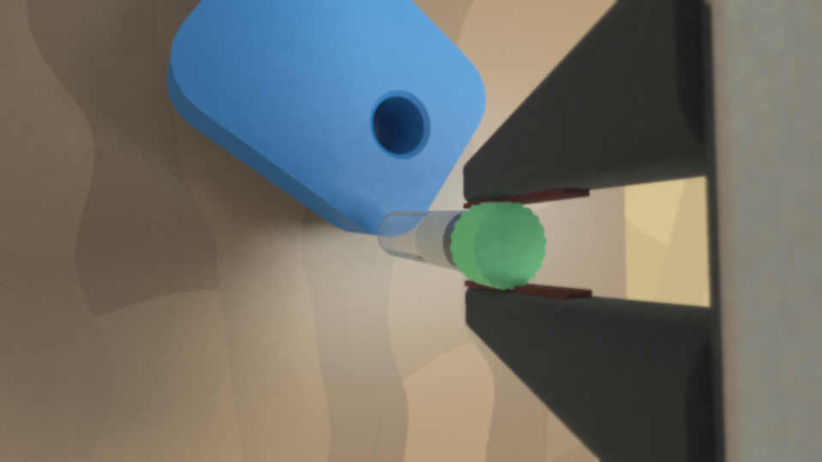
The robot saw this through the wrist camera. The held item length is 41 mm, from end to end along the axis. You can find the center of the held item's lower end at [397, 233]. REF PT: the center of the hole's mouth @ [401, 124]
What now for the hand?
Swing the held item's rear end 4° farther from the camera, pivoting on its tip. Move the held item 23.5 mm up in the image and 8.1 mm farther from the camera. Then slide it straight in.
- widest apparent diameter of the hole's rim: 60 px
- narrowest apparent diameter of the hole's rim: 51 px
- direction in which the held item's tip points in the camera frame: [-0.41, -0.04, 0.91]
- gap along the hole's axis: 7.9 mm
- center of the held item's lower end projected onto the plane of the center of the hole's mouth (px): [381, 231]
